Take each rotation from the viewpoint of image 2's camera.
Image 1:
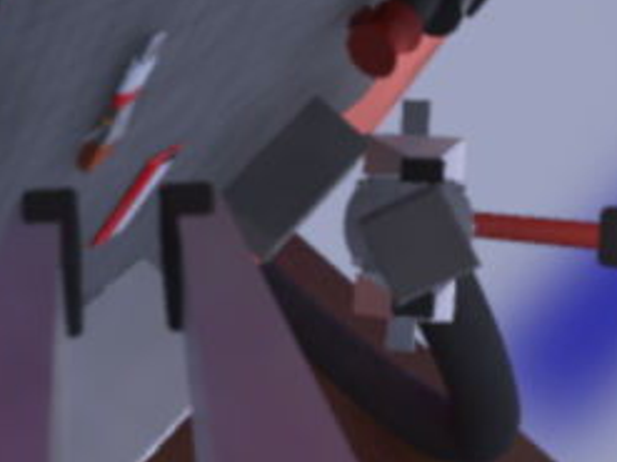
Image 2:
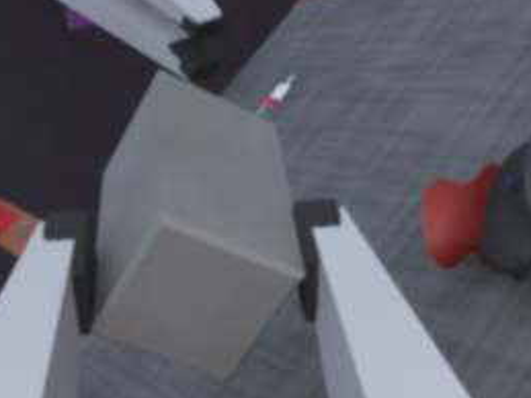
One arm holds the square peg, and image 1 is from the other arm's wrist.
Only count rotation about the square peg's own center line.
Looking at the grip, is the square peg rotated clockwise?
yes
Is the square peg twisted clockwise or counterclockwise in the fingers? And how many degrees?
30 deg clockwise
